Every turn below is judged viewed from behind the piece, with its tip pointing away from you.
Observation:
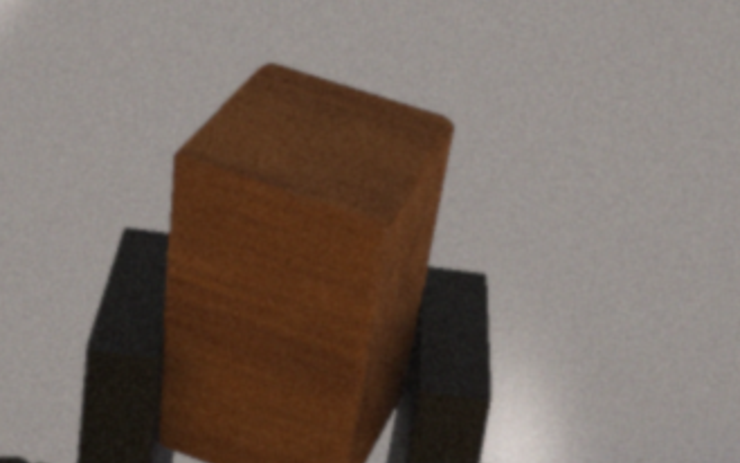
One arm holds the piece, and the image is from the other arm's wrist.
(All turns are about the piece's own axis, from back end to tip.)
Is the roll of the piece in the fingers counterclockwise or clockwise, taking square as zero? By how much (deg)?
counterclockwise, 18°
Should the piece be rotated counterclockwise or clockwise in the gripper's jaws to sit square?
clockwise
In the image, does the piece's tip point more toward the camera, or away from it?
toward
